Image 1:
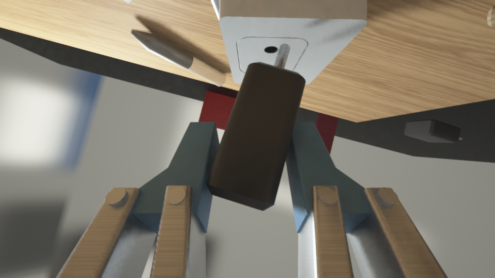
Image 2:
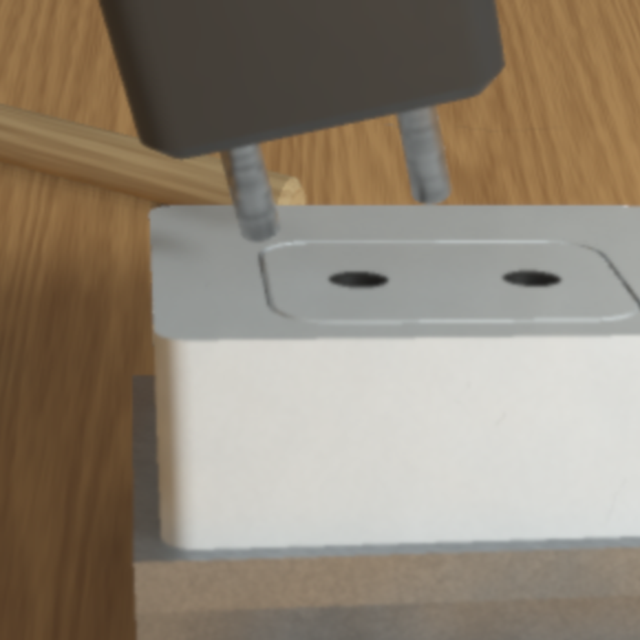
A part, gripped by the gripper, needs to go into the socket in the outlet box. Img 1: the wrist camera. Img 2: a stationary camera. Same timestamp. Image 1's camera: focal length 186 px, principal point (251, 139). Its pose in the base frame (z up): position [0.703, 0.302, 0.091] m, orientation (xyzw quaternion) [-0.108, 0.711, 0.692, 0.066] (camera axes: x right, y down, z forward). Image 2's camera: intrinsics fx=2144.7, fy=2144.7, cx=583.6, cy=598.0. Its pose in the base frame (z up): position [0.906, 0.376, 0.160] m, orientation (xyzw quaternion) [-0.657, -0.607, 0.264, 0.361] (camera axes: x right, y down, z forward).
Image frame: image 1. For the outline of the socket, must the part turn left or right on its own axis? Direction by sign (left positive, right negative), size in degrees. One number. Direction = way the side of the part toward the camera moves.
-1

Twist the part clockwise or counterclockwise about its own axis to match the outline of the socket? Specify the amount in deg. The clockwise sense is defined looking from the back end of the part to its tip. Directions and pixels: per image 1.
1° clockwise

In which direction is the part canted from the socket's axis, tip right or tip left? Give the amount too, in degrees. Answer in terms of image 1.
14° right

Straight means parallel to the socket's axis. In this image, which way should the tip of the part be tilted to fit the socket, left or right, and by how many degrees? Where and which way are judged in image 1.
Left, 14 degrees

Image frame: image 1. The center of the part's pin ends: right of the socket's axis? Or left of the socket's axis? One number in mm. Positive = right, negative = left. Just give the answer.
5.8

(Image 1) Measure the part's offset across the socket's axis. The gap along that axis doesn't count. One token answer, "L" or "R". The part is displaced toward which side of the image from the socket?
R

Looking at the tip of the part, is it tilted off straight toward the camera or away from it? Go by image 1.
Away

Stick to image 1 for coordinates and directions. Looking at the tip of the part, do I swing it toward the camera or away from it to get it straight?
Toward

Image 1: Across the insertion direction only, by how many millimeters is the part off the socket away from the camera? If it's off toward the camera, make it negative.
-9.6 mm

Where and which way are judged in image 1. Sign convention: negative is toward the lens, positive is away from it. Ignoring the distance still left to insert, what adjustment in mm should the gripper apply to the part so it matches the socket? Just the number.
9.6
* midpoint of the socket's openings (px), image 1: (269, 59)
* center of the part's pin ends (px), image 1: (281, 61)
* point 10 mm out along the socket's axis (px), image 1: (268, 78)
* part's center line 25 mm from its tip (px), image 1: (266, 109)
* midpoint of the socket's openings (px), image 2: (446, 279)
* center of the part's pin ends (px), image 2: (347, 215)
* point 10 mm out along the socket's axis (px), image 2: (448, 188)
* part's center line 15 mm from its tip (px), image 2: (320, 92)
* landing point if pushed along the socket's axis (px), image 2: (347, 268)
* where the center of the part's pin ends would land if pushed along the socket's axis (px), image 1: (281, 49)

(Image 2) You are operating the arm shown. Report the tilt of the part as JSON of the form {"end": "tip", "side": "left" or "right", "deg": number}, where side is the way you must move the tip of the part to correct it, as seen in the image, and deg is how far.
{"end": "tip", "side": "left", "deg": 11}
